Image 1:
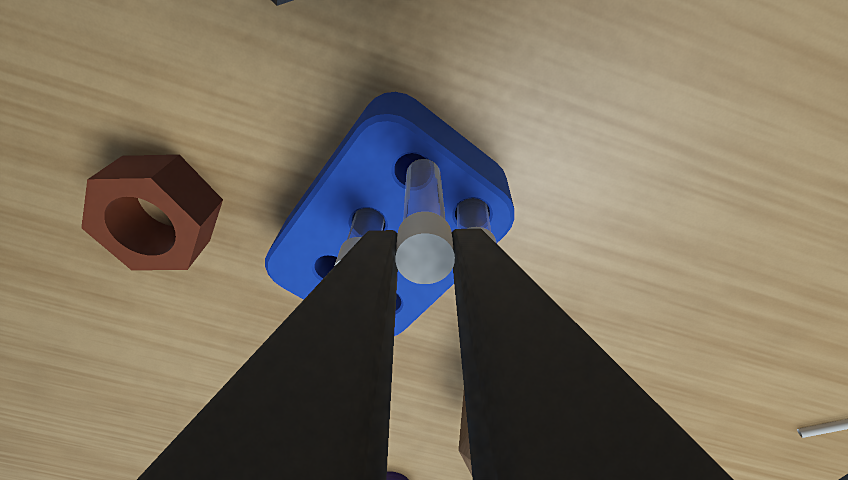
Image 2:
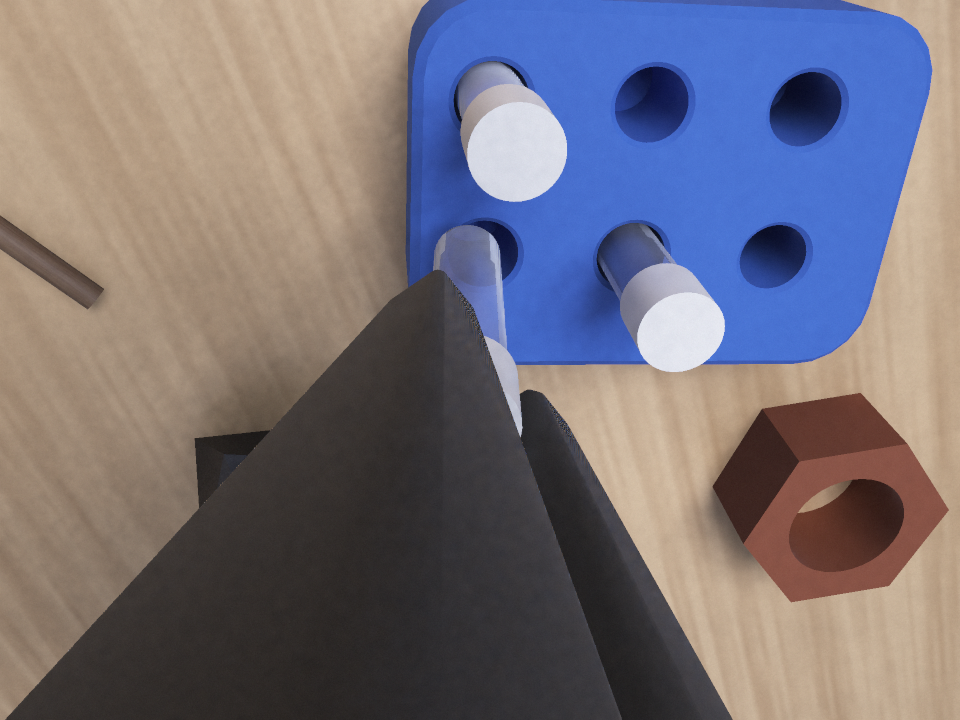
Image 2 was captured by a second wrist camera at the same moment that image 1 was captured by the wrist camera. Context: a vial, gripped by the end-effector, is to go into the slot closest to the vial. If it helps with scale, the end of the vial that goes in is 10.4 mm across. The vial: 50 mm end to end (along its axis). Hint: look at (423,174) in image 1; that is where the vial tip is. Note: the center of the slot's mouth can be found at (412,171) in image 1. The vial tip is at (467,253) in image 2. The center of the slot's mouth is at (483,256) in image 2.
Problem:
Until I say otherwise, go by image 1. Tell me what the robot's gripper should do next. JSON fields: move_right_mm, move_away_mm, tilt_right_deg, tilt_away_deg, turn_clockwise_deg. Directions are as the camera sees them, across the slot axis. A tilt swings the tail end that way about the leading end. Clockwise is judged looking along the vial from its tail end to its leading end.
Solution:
{"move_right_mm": -3.4, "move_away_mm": 1.6, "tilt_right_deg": -2, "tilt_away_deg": 5, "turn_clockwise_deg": 0}
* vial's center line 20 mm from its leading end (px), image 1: (423,201)
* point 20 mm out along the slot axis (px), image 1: (408,202)
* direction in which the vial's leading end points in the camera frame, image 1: [-0.01, -0.48, 0.87]
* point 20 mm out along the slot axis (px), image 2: (497,308)
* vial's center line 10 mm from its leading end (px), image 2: (467,279)
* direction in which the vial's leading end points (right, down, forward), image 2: [-0.01, -0.48, 0.87]
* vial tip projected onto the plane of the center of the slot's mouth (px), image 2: (465,243)
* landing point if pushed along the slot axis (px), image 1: (424,168)
